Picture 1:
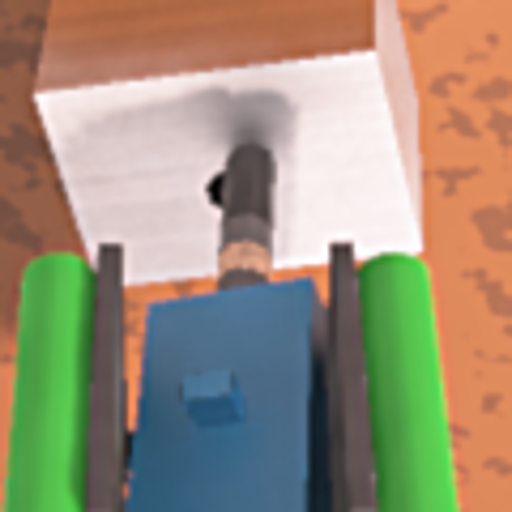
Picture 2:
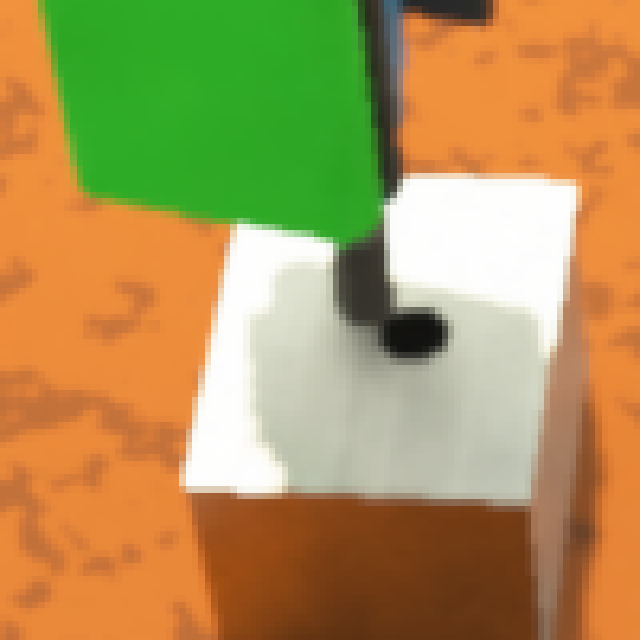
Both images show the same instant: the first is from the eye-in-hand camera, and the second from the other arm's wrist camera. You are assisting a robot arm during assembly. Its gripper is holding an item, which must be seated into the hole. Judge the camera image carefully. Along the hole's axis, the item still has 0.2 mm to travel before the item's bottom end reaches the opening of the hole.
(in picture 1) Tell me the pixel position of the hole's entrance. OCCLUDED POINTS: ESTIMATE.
[235, 191]

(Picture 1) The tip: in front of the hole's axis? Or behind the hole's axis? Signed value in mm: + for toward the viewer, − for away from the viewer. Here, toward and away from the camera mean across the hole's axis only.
3.4

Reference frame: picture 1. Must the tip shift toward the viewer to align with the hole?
no

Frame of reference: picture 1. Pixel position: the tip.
[251, 160]

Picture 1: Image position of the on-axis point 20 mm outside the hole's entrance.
[220, 409]

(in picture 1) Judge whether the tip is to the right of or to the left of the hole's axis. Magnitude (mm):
1.0 mm right

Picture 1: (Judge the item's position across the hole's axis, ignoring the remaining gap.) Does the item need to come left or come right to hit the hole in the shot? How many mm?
Left, 1.0 mm

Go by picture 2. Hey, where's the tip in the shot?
[365, 305]

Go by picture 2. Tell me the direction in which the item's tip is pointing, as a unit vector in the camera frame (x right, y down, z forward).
[0.00, 0.51, 0.86]

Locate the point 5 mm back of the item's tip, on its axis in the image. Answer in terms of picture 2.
[360, 245]

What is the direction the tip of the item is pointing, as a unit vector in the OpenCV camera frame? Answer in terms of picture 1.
[0.06, -0.57, 0.82]

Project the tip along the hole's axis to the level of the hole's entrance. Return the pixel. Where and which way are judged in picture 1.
[251, 158]

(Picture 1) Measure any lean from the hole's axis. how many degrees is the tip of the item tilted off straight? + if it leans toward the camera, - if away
+2°

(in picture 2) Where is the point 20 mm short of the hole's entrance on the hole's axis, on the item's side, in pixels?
[381, 78]

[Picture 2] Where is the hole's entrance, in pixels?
[414, 333]

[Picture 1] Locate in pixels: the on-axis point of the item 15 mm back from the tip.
[241, 324]

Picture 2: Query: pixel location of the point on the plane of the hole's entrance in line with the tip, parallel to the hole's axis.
[366, 308]
